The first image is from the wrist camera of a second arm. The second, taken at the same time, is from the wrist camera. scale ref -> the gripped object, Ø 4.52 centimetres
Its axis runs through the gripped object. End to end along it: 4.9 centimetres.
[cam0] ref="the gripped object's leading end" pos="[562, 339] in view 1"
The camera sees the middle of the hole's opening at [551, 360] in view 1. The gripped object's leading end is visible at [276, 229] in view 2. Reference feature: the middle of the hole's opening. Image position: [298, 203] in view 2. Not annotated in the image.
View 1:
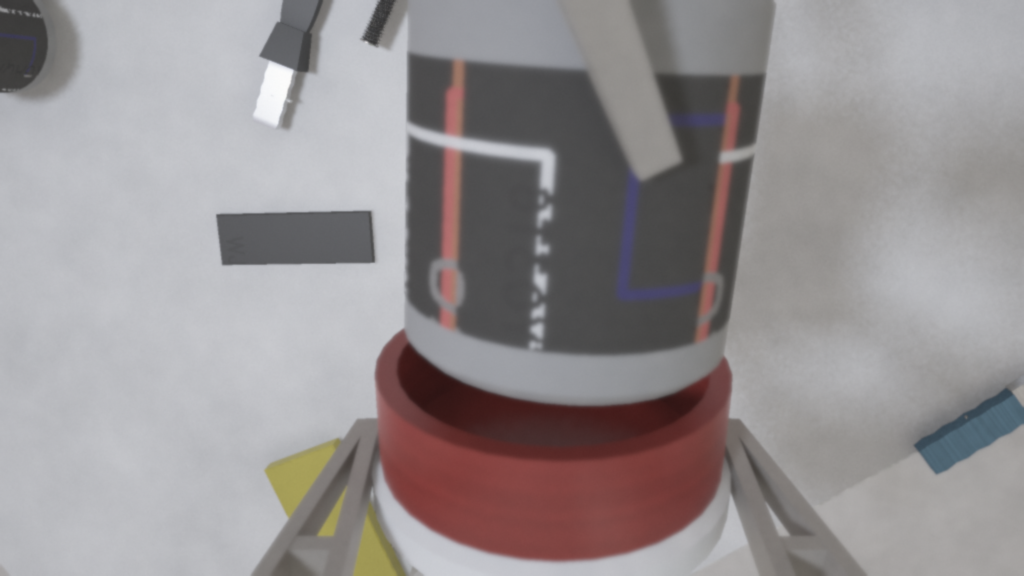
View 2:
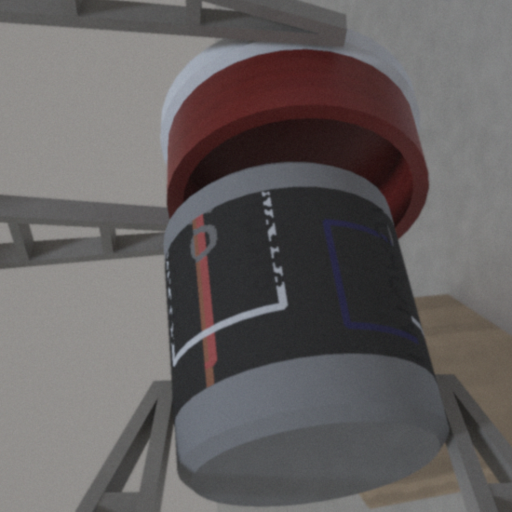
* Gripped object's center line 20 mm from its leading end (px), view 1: [572, 203]
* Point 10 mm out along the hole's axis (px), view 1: [553, 299]
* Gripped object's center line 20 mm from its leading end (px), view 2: [291, 316]
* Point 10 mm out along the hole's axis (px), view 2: [303, 242]
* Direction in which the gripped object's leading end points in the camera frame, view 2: [-0.14, -0.82, 0.55]
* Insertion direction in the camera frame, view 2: [-0.08, -0.79, 0.60]
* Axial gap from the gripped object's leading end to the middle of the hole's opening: 5.8 mm
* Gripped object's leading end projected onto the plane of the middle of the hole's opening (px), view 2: [274, 207]
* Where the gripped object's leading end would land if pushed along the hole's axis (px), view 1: [561, 375]
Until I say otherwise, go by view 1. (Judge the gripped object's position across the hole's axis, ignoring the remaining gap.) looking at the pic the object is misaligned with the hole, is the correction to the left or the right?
to the left
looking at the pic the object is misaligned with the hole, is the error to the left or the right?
to the right
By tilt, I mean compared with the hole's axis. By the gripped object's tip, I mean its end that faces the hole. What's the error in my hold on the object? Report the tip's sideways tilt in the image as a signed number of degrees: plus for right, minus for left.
-3°
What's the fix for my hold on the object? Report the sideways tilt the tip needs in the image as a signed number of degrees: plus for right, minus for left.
3°
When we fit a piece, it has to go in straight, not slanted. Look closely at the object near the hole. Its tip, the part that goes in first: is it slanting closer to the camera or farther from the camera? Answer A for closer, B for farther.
A
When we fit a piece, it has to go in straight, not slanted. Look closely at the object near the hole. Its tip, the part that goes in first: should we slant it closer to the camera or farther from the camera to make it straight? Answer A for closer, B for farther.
B
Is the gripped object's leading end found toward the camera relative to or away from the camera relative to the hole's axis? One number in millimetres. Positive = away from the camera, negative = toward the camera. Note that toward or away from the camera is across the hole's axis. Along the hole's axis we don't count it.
-4.8
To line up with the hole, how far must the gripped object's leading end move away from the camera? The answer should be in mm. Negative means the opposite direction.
4.8
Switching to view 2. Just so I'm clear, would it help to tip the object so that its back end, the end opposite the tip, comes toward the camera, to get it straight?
Yes
